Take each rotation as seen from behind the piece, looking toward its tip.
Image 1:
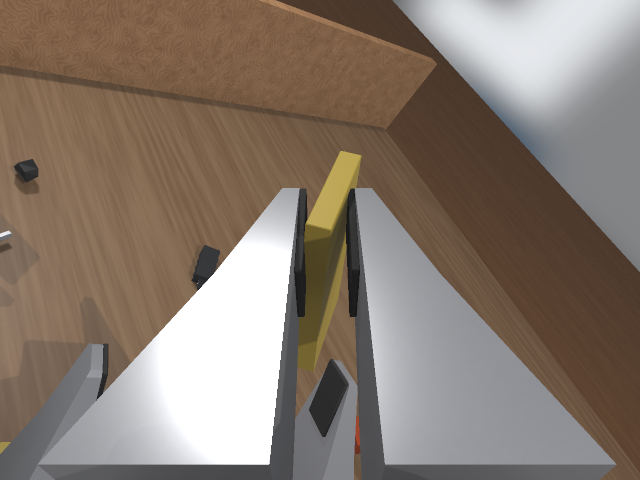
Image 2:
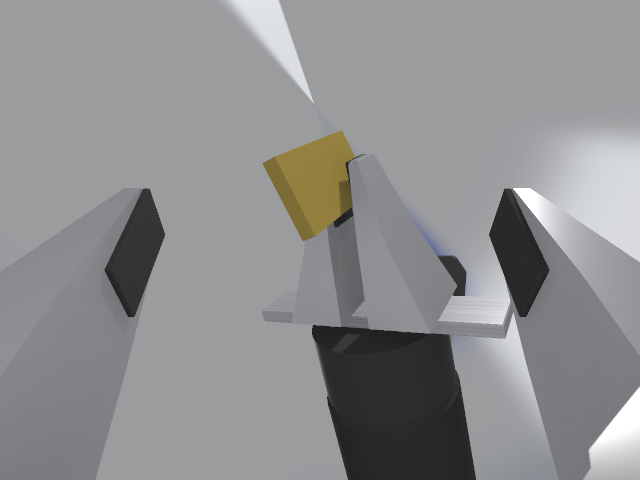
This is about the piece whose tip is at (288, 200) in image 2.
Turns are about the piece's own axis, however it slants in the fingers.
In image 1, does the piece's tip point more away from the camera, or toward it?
Away
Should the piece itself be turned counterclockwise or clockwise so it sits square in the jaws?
Counterclockwise
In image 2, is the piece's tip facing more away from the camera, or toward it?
Toward
